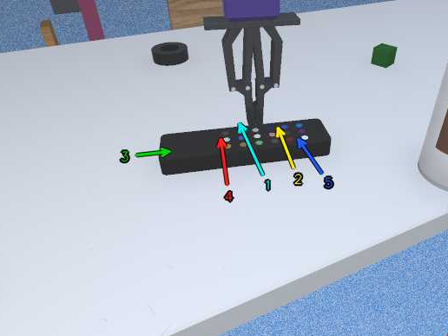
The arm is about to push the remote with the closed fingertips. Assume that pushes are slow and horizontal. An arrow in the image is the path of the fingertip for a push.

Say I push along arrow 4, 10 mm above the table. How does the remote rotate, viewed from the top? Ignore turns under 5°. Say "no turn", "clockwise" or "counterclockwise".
clockwise
